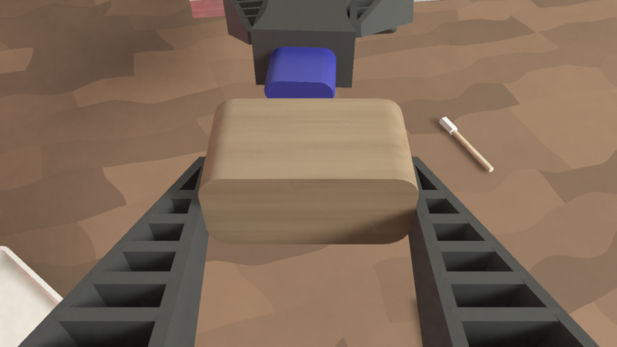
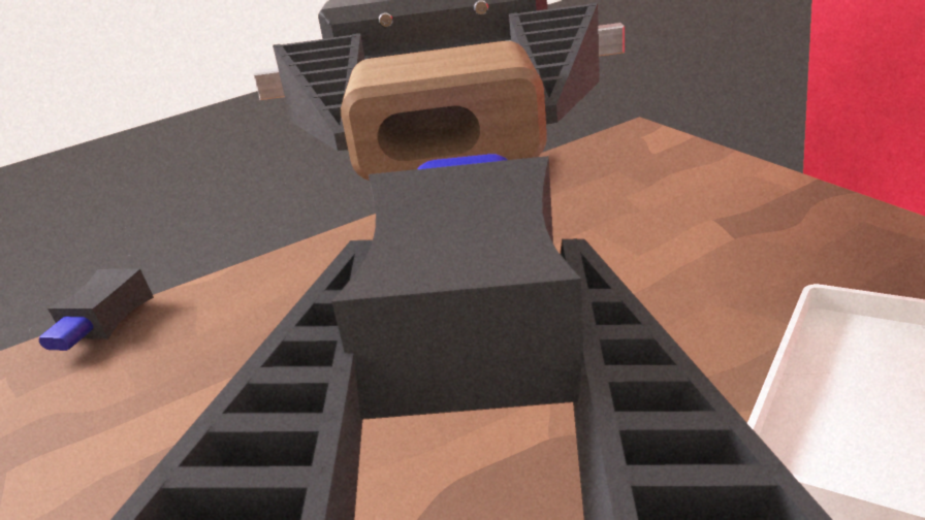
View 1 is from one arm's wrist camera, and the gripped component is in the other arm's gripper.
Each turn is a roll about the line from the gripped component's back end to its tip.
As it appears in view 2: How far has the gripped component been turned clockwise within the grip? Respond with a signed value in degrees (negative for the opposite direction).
-6

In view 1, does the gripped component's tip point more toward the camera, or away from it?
Toward

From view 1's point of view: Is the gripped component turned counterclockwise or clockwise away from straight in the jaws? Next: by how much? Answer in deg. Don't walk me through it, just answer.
Clockwise, 6°
